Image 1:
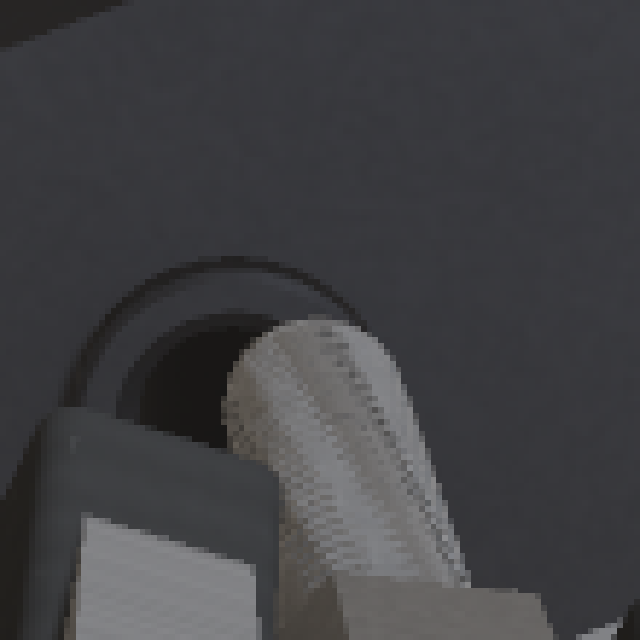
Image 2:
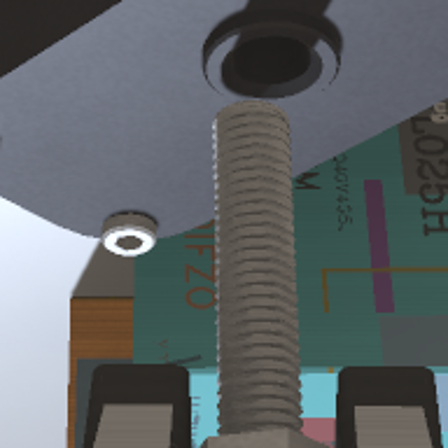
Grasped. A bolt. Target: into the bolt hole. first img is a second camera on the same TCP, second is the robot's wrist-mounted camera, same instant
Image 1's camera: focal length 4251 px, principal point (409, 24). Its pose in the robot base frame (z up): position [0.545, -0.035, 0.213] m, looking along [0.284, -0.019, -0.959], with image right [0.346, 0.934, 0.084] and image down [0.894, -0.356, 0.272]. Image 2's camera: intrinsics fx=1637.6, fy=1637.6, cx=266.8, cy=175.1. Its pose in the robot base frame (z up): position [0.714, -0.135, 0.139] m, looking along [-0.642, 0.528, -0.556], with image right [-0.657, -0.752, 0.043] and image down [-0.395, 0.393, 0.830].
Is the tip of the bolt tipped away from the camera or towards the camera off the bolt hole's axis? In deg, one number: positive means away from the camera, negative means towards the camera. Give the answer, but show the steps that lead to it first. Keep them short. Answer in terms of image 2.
If it were straight, the bolt would be seen about 54° from end-on
It's seen about 56° from end-on
Its back end leans 56 - 54 = 2° away from the camera, so its tip points towards the camera
Final answer: -2
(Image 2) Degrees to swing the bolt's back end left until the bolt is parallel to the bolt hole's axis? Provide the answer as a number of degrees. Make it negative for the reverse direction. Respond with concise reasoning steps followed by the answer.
Tip at (251, 120)
30 mm back along its center line: (259, 389)
If it were straight, that would be at (263, 384)
The difference has a component of 4.8 px left
At about 10.83 px/mm, that's 4.8 / 10.83 = 0.4 mm
Its back end leans asin(0.4 / 30) = 1° that way, so its tip points right
Final answer: -1
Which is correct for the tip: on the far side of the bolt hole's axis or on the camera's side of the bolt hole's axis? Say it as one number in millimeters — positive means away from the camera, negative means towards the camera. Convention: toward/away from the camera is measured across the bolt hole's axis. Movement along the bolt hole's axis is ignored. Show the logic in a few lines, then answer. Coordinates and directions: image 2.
Image 2: tip at (251, 120), bolt hole at (271, 68)
Image 1: tip at (313, 401), bolt hole at (232, 423)
Let g be the gap along the axis, d the offset away from image 2's camera, and s the offset to the right in image 2
s ≈ -2.3 mm
In image 2 it looks 5.1 mm out along the axis: 0.79 g + 0.61 d + 0.01 s = 5.1
In image 1 it looks -0.5 mm out along the axis: 0.36 g - 0.84 d - 0.39 s = -0.5
Solving: g = 3.9 mm, d = 3.3 mm
Final answer: 3.3
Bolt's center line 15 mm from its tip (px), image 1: (346, 525)
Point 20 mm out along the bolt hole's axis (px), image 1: (255, 606)
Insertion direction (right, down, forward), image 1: [-0.08, -0.27, 0.96]
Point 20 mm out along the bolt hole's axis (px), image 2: (281, 235)
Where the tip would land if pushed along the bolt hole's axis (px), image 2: (250, 89)
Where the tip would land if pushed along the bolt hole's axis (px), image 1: (307, 369)
